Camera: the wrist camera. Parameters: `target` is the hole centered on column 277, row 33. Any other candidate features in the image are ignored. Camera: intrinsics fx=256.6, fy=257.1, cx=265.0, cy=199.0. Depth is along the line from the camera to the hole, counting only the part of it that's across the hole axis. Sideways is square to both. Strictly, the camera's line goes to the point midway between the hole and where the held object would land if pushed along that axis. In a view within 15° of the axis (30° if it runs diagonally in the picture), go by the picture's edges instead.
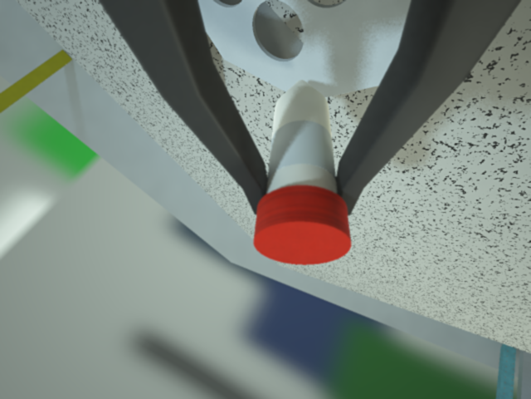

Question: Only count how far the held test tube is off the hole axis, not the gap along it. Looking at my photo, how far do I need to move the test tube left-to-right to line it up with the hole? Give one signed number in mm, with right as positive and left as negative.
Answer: -27 mm
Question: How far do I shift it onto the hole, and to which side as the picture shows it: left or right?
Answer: 27 mm to the left
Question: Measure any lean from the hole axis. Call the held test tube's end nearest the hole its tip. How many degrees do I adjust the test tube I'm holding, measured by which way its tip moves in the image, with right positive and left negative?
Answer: 16°
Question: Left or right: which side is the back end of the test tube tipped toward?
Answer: Right
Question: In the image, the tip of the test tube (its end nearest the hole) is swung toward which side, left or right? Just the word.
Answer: left
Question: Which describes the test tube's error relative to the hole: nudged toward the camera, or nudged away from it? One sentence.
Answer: It's nudged away from the camera.
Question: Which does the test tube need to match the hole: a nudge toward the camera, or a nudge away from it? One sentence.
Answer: It needs a nudge toward the camera.
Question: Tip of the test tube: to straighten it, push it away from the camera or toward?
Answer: Toward
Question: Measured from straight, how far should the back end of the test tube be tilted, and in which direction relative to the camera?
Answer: 19°, away from the camera
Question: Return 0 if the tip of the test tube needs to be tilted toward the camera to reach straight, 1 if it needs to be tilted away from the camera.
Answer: 0
